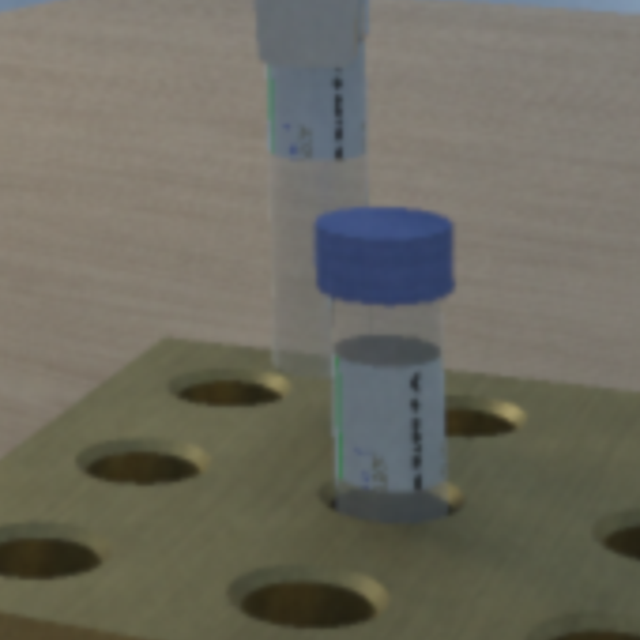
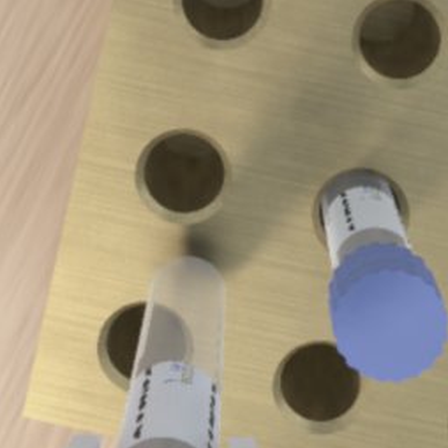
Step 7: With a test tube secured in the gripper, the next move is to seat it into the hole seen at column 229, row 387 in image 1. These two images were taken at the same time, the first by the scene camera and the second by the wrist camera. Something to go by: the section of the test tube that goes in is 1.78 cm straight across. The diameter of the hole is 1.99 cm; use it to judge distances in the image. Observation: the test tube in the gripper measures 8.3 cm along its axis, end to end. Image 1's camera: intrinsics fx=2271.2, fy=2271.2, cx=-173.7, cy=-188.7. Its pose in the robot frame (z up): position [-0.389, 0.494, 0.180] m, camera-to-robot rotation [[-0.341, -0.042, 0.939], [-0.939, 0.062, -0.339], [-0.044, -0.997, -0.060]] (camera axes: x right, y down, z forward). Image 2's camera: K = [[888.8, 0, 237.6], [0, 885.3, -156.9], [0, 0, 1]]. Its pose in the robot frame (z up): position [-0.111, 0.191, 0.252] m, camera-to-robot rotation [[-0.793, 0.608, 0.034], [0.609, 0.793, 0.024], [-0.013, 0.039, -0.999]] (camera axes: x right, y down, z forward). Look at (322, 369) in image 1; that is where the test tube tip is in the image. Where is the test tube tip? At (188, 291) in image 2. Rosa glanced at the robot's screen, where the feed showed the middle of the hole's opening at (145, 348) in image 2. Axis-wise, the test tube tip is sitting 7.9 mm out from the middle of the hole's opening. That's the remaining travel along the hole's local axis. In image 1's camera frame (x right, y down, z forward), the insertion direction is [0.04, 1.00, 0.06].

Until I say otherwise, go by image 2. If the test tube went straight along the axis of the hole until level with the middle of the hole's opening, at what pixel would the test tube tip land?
(190, 273)

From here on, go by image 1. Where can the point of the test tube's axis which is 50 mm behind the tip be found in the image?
(316, 101)

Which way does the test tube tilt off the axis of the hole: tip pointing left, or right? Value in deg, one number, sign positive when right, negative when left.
0

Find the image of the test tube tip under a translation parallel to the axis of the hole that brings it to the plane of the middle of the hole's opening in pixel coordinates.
(324, 411)

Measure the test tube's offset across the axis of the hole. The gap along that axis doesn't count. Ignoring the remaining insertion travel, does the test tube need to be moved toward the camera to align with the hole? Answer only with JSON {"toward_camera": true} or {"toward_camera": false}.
{"toward_camera": false}

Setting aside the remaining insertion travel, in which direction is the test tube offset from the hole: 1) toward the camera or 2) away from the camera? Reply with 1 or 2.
1

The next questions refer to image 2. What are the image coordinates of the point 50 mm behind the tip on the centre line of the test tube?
(169, 441)

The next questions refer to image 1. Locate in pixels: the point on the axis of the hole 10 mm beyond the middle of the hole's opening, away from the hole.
(227, 335)
